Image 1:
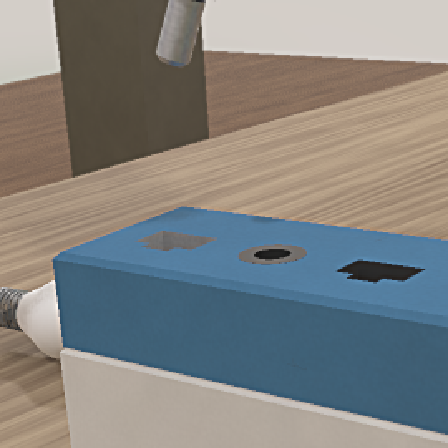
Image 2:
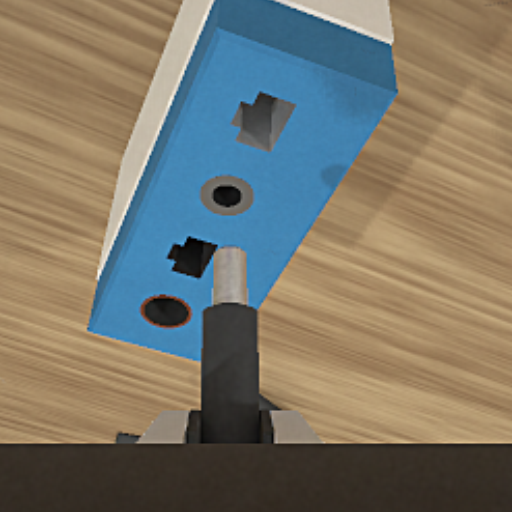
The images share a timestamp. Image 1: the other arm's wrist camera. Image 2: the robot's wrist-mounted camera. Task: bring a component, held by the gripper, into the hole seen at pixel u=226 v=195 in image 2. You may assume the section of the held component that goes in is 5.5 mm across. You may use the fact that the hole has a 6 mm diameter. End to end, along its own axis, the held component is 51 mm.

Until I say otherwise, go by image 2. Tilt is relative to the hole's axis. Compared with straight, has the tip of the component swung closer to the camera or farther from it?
closer

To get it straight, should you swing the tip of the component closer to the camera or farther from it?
farther

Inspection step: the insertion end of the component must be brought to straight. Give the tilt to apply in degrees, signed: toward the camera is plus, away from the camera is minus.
-19.1°

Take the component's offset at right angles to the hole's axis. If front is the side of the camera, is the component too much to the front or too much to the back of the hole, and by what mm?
Too much to the front, 15 mm.

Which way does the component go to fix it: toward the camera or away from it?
Away from the camera, 15 mm.

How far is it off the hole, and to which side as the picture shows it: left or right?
1 mm to the right

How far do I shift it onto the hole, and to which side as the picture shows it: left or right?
1 mm to the left

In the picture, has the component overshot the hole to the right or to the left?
It has overshot to the right.

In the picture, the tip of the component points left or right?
left
